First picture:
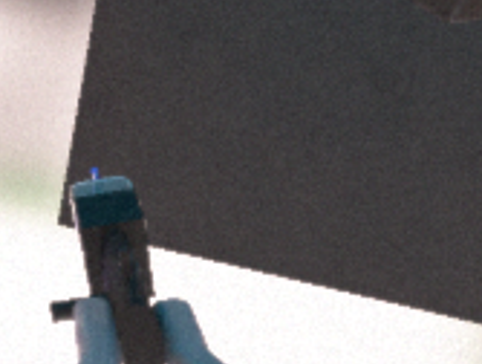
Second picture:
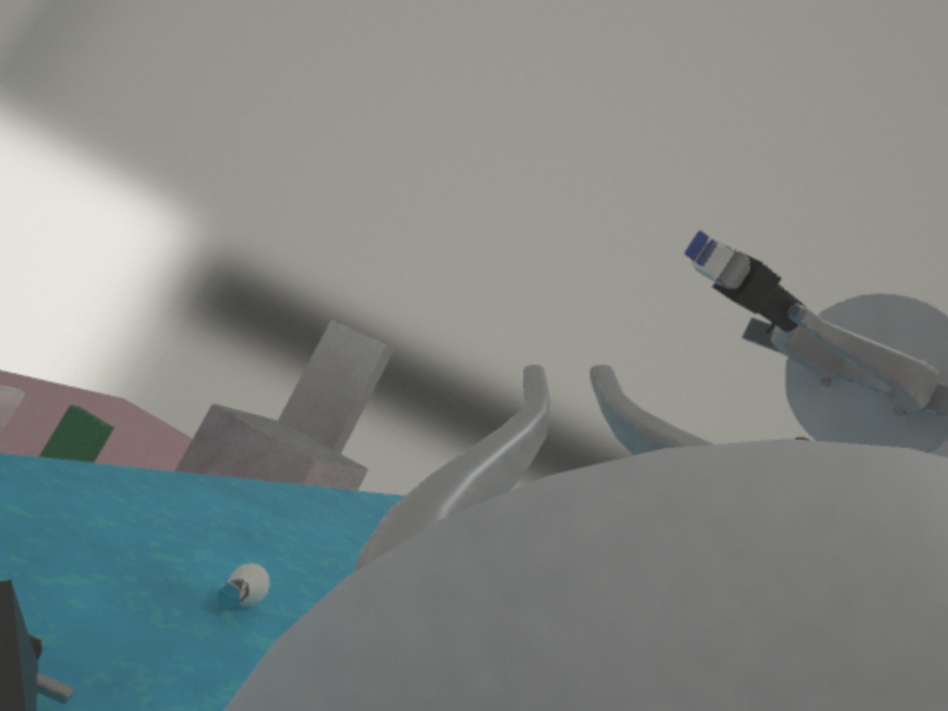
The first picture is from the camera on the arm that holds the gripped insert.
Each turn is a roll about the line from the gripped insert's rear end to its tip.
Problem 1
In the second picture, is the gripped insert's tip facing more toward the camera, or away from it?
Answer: Toward
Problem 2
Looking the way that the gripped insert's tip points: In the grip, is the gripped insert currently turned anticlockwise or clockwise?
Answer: Anticlockwise
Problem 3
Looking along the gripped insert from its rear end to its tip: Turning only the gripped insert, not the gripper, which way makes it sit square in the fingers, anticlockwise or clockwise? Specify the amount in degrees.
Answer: Clockwise, 10°
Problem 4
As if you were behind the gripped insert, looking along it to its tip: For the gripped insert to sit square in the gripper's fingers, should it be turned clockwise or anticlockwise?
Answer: Clockwise
